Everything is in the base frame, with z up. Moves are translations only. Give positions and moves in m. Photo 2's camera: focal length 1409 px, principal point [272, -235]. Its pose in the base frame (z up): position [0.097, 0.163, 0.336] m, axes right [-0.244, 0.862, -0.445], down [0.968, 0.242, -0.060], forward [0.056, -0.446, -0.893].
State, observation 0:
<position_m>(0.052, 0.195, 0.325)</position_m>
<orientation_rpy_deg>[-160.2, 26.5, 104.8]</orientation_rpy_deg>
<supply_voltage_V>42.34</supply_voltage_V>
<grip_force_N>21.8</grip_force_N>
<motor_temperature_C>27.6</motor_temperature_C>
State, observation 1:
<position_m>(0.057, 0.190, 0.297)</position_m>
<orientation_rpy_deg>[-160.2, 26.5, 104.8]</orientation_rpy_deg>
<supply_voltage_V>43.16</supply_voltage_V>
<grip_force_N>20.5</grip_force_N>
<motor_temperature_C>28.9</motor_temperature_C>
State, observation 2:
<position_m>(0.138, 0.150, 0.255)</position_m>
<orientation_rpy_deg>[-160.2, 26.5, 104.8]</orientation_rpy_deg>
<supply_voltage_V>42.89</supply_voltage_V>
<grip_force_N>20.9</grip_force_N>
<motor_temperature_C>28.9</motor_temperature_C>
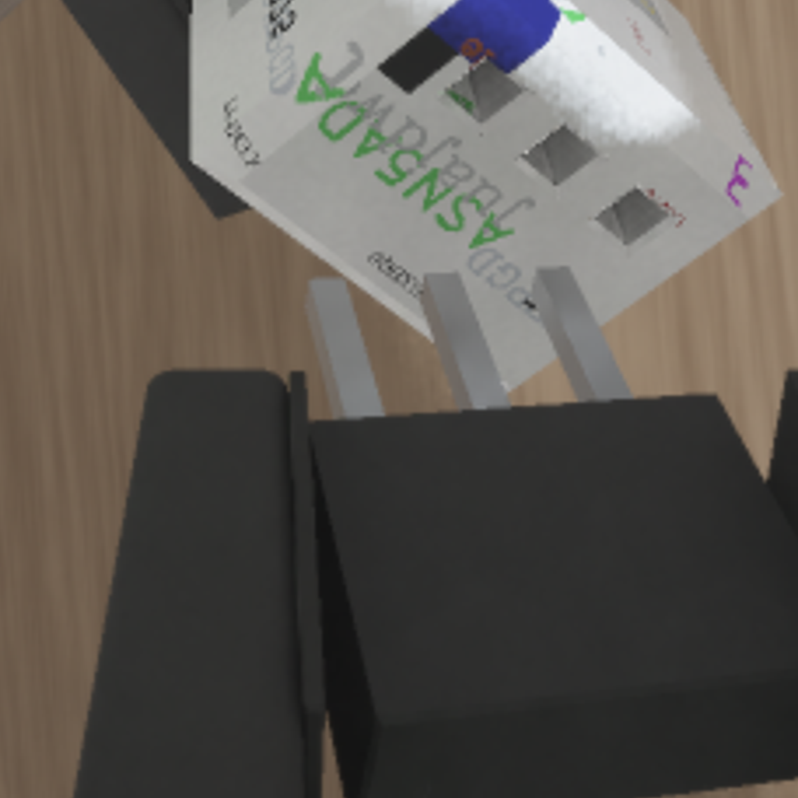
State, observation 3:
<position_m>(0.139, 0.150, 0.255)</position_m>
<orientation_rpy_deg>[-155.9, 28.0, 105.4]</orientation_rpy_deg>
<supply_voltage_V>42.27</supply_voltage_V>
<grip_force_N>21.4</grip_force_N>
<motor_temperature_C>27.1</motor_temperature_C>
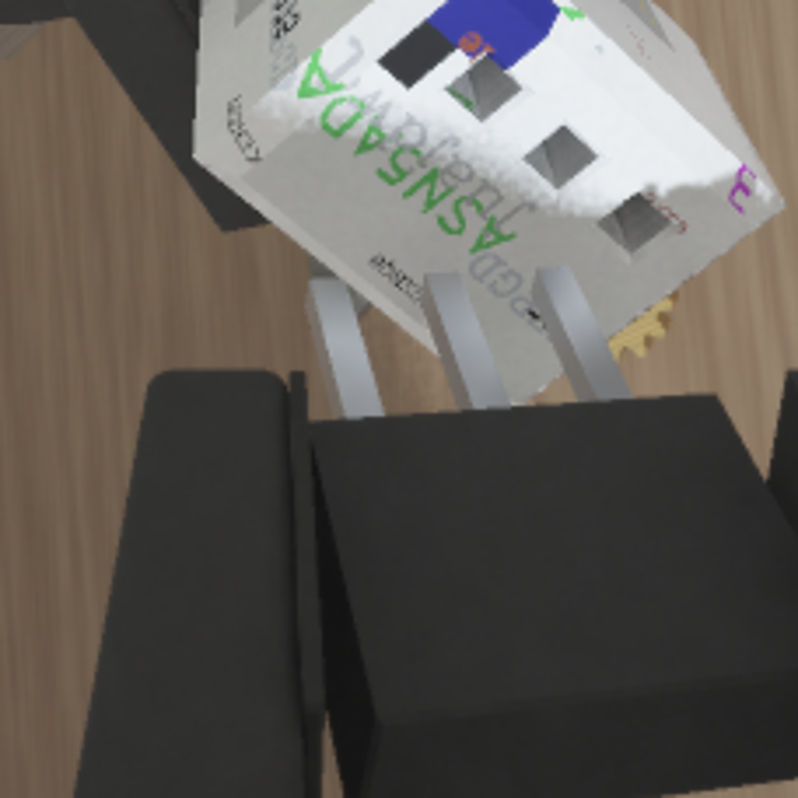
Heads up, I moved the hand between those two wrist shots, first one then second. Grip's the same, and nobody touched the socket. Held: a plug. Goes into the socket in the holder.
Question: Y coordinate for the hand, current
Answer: 0.150 m

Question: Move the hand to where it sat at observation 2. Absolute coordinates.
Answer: (0.138, 0.150, 0.255)
